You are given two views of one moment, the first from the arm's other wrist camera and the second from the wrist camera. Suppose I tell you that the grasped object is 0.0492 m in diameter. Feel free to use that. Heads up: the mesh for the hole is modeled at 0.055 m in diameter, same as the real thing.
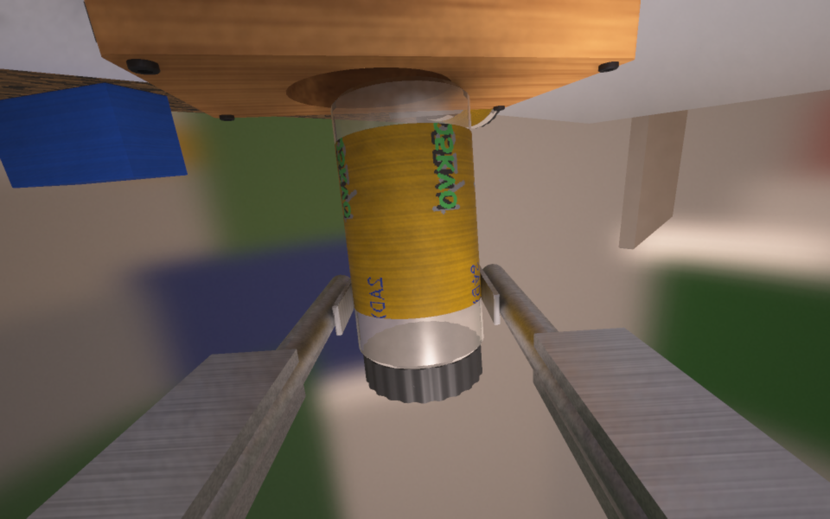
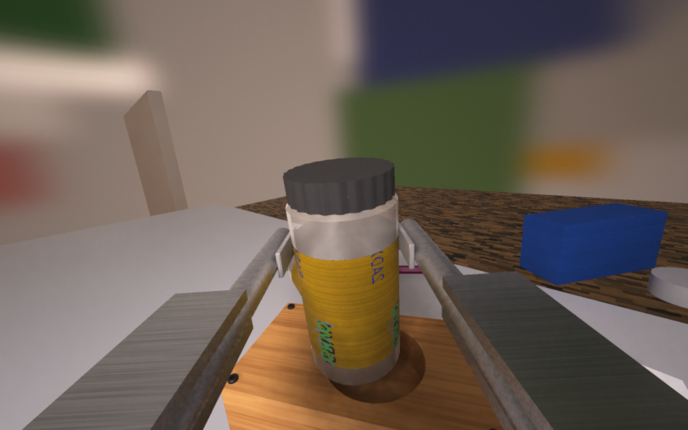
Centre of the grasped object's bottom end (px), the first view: (400, 103)
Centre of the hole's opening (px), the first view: (371, 92)
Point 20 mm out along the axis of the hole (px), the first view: (377, 154)
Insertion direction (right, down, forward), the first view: [-0.08, -0.96, -0.28]
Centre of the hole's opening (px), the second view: (373, 356)
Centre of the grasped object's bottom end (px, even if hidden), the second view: (355, 346)
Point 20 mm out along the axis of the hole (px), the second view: (371, 325)
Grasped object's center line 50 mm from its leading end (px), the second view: (348, 271)
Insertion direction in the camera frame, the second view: [0.08, 0.96, 0.25]
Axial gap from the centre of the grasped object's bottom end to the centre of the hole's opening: 3 mm
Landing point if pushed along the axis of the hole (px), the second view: (356, 350)
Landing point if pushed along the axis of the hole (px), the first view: (399, 93)
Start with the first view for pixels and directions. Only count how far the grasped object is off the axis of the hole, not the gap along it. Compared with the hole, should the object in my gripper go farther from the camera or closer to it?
It should go closer to the camera.
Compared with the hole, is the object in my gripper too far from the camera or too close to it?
It's too far from the camera.
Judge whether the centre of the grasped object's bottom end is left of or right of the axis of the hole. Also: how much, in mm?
Right, 10 mm
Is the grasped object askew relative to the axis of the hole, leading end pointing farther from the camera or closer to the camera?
Farther
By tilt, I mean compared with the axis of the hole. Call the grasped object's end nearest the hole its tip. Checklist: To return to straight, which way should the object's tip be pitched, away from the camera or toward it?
The tip should be pitched 7° toward the camera.
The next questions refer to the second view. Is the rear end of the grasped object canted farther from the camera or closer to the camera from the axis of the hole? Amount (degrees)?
Closer, 7°
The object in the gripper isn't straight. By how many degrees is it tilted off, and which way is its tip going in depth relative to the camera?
7°, tip away from the camera
